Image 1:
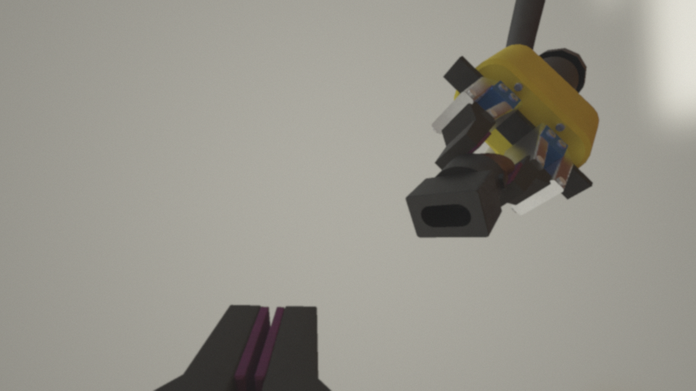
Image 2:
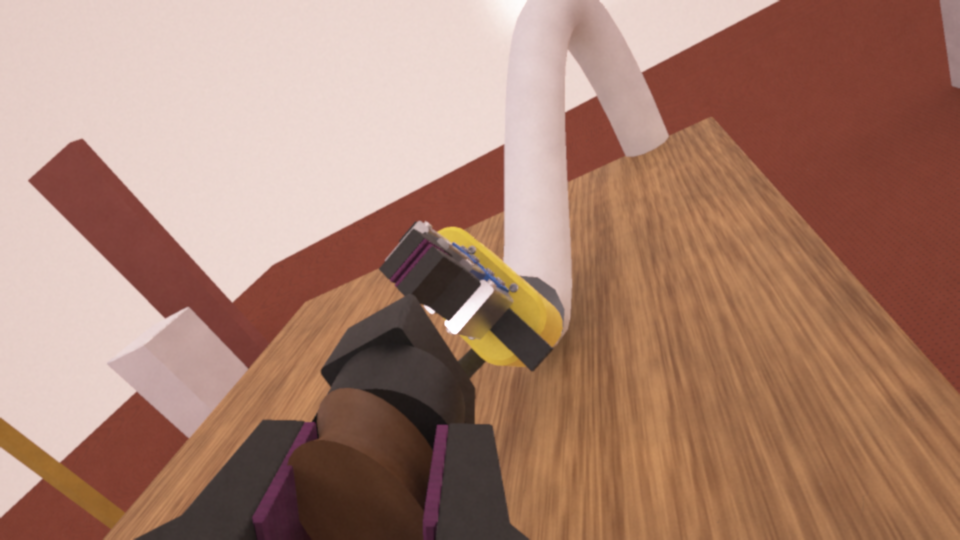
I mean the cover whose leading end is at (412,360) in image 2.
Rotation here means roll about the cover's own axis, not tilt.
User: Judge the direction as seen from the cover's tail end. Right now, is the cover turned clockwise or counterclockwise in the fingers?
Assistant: counterclockwise
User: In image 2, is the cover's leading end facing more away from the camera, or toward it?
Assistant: away
